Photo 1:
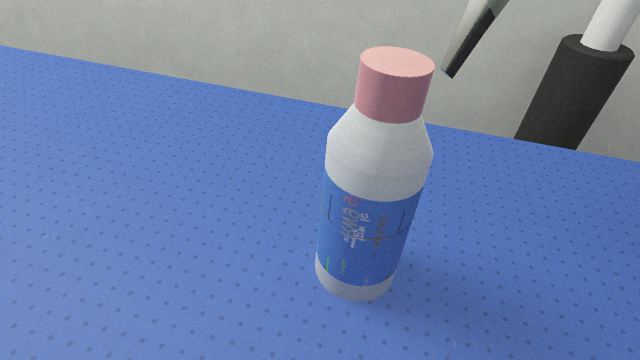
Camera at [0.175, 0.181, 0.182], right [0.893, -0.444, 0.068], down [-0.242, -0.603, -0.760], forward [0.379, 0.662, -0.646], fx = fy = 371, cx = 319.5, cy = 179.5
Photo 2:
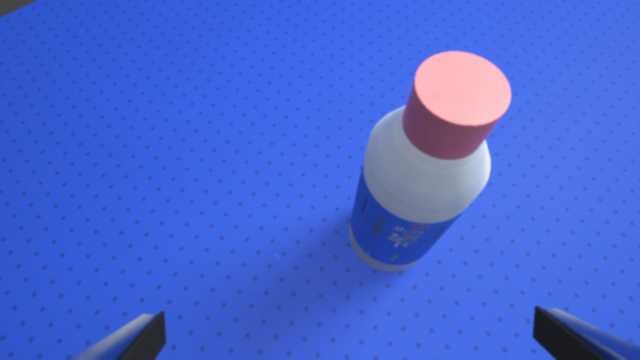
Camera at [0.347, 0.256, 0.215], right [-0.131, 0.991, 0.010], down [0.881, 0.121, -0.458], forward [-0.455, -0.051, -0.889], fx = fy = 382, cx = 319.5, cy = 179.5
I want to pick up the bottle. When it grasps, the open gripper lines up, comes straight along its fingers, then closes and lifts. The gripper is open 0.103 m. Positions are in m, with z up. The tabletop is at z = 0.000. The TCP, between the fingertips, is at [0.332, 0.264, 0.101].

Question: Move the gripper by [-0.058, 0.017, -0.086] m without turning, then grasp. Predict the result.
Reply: It's held firmly, and lifts cleanly.
